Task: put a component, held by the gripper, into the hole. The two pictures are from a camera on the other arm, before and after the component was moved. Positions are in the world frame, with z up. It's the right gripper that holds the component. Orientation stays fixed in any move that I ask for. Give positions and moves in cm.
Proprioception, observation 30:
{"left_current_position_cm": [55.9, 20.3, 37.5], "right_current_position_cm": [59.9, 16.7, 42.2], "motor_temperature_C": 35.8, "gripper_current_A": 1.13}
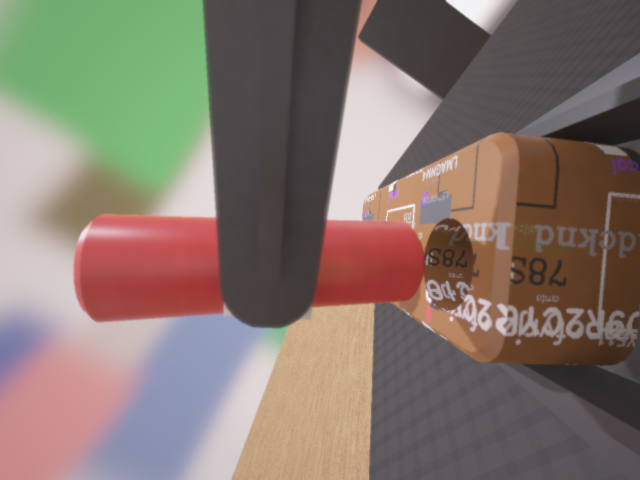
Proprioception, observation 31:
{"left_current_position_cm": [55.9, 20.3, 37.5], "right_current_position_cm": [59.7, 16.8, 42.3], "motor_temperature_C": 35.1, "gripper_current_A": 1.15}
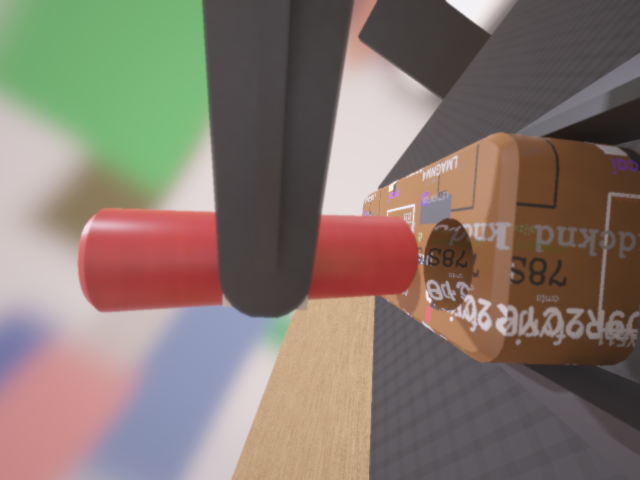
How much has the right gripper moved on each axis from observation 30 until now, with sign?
[-0.2, 0.1, 0.1]
